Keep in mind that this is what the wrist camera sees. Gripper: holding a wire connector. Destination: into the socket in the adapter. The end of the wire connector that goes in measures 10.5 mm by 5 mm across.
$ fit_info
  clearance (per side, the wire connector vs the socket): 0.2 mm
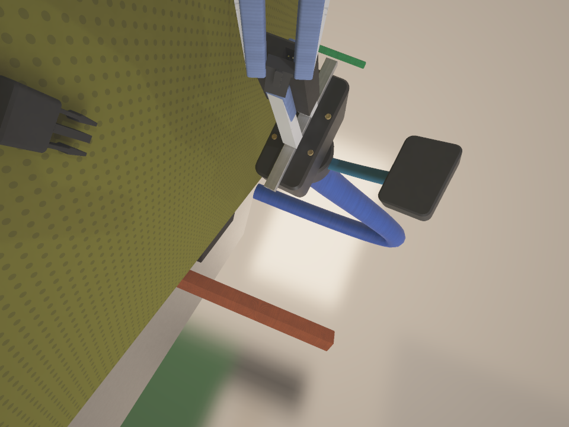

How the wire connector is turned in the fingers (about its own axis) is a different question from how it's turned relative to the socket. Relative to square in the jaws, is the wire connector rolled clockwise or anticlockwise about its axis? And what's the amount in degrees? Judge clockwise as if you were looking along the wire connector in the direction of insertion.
12 degrees clockwise

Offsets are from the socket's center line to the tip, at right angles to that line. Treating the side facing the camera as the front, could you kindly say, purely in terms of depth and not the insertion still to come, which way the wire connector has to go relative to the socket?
Toward the back
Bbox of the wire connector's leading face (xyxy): [263, 82, 287, 98]
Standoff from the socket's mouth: 1.8 mm
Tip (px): x=275, y=90

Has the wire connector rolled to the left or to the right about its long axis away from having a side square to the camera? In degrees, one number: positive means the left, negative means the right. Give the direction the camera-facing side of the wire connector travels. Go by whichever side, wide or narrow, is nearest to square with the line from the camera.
3
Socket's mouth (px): x=292, y=55
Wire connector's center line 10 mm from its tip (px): x=278, y=76

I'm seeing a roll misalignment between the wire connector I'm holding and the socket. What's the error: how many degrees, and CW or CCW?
13° CCW

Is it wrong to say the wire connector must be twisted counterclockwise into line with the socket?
Yes
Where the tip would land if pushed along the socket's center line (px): x=276, y=92
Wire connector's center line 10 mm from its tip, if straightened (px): x=271, y=78

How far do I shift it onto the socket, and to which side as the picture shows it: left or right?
12.0 mm to the right

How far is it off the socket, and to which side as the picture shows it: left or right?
12.0 mm to the left
